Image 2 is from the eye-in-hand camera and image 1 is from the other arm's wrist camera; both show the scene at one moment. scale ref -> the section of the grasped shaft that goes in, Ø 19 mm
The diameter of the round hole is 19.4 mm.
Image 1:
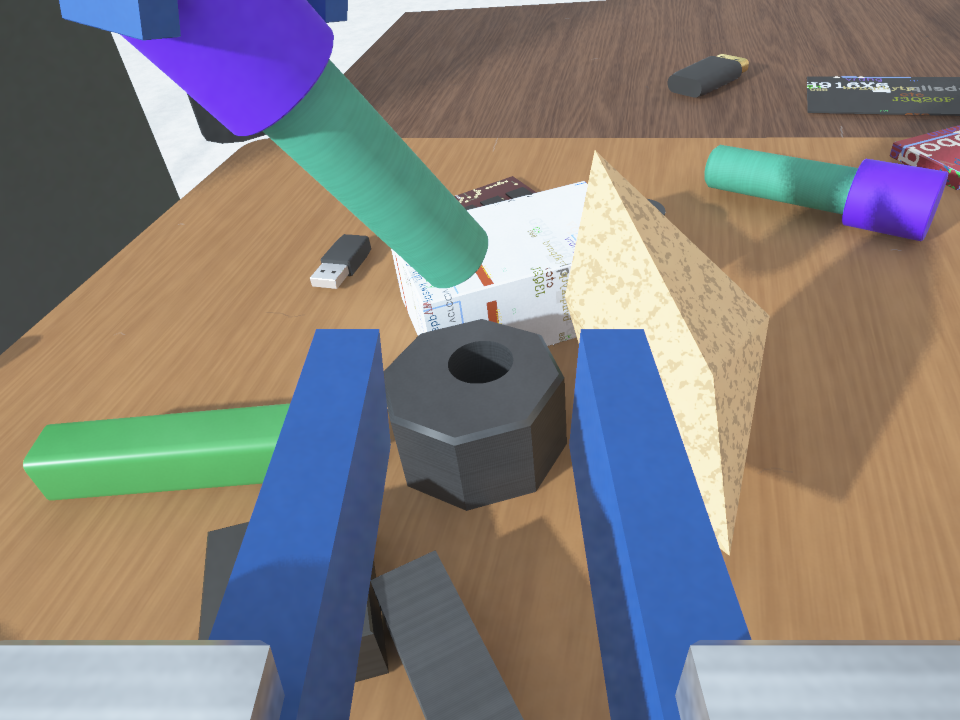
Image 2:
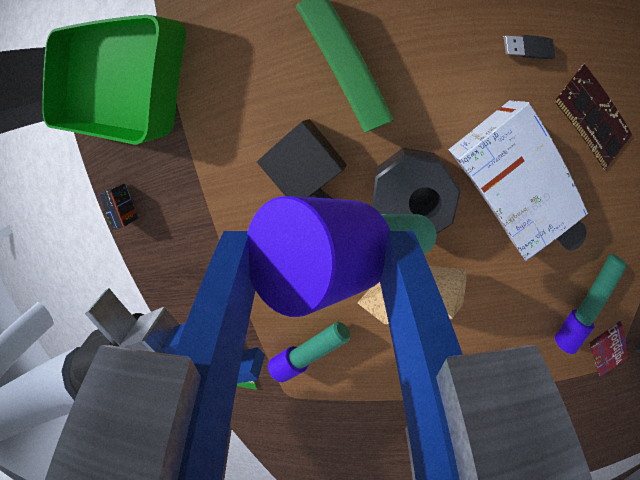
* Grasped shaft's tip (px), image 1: (460, 260)
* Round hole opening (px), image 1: (480, 361)
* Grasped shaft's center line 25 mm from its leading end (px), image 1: (398, 198)
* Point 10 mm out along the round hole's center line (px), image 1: (476, 334)
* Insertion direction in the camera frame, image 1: [0.10, 0.76, 0.64]
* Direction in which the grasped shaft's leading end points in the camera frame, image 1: [0.54, 0.46, 0.71]
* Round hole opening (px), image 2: (425, 203)
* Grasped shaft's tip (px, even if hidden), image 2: (417, 234)
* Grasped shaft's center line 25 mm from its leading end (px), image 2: (397, 238)
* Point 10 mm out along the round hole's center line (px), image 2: (426, 209)
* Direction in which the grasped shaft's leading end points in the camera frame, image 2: [0.60, -0.08, 0.80]
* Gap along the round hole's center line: 40 mm
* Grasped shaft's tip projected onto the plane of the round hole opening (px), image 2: (413, 206)
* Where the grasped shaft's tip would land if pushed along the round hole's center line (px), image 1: (477, 378)
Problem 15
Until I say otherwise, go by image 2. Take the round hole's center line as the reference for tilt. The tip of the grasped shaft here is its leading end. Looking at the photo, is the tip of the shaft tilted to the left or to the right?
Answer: To the right.
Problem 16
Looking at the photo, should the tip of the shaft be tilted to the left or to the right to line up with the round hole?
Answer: To the left.
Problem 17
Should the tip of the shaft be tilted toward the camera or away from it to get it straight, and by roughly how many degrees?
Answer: Toward the camera, 25.9°
